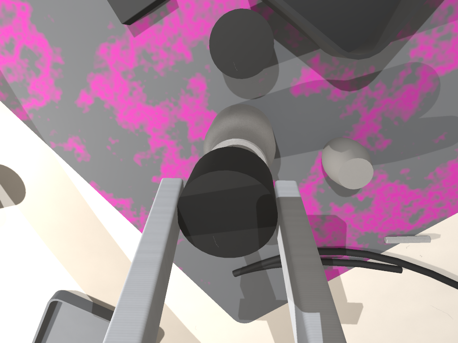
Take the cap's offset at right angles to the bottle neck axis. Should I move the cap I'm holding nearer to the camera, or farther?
I should move it farther.
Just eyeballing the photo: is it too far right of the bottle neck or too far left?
It's too far left.
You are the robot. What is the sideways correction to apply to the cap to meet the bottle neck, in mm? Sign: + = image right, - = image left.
+1 mm
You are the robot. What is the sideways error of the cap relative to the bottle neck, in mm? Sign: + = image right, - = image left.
-1 mm
